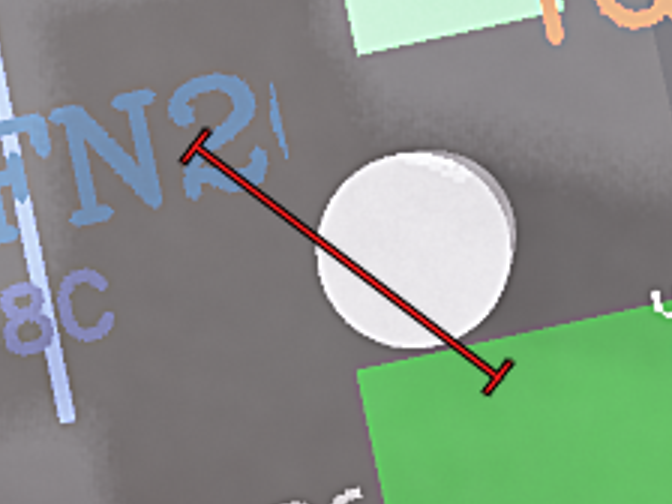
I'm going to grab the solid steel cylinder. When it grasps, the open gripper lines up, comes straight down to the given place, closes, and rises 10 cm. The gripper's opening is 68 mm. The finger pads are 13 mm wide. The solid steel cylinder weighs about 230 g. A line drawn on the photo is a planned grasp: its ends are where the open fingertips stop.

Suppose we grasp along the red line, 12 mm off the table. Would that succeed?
Yes.
